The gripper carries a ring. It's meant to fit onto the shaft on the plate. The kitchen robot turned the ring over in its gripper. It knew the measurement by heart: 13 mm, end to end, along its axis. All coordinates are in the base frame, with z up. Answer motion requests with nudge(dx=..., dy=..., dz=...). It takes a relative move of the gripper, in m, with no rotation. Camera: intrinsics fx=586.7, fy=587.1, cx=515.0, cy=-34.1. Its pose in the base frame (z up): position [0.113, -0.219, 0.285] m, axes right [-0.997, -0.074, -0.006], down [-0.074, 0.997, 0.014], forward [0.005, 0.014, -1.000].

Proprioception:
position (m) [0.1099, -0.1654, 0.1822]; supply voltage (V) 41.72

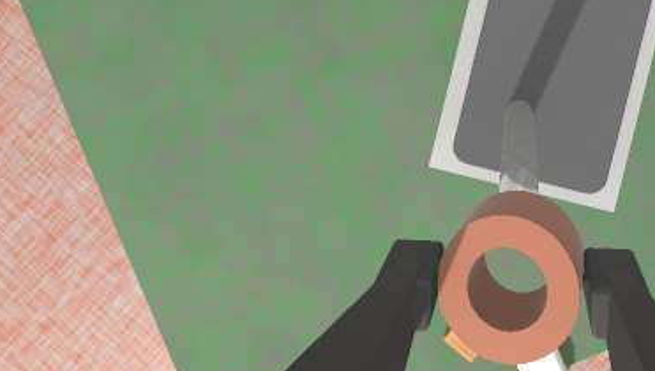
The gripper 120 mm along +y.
nudge(dx=0.0000, dy=0.1200, dz=0.0000)

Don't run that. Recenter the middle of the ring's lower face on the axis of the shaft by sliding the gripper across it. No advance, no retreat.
nudge(dx=0.0007, dy=-0.0076, dz=0.0000)
